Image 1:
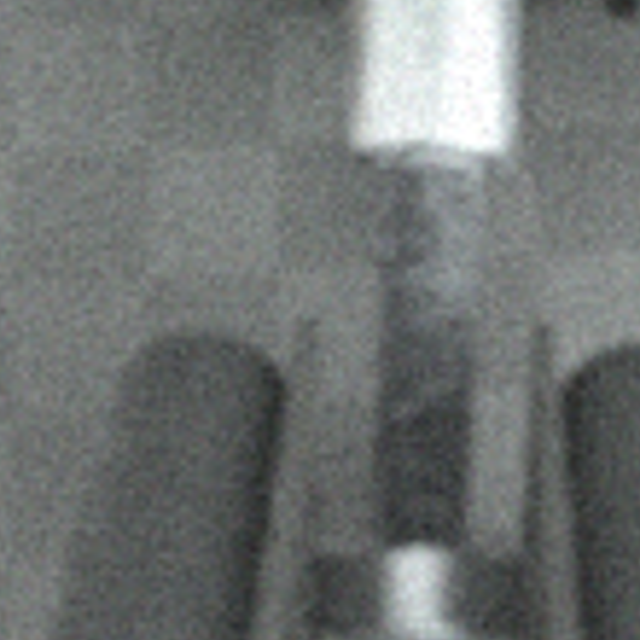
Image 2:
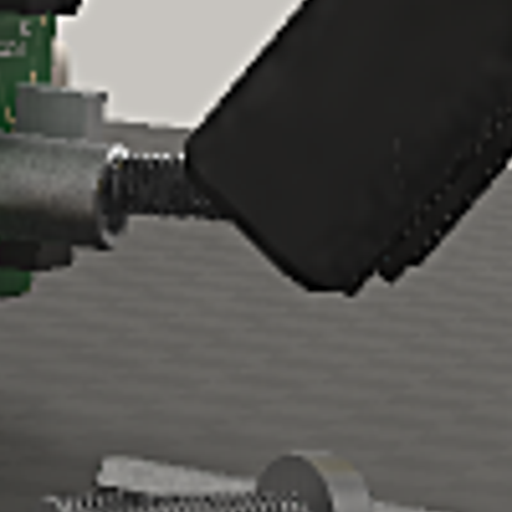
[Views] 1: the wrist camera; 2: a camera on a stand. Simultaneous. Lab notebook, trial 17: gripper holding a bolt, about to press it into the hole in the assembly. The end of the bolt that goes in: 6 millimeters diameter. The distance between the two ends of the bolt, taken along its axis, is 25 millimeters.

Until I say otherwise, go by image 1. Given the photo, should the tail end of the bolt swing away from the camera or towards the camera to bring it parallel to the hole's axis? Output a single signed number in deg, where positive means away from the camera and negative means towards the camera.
+3
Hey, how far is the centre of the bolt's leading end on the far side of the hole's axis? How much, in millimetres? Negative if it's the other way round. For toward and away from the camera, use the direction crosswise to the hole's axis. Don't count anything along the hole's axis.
-1.6
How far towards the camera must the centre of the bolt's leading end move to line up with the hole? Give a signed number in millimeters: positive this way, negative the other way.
-1.6
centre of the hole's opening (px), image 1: [429, 165]
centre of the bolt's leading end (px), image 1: [432, 164]
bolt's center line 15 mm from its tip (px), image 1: [423, 440]
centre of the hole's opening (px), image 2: [117, 199]
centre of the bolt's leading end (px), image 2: [122, 182]
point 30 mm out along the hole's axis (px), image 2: [427, 238]
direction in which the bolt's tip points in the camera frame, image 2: [-0.95, -0.04, 0.32]
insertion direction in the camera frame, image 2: [-0.94, -0.09, 0.32]
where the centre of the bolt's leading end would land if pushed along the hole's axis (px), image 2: [119, 182]
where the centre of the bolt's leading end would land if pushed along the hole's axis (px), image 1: [432, 160]
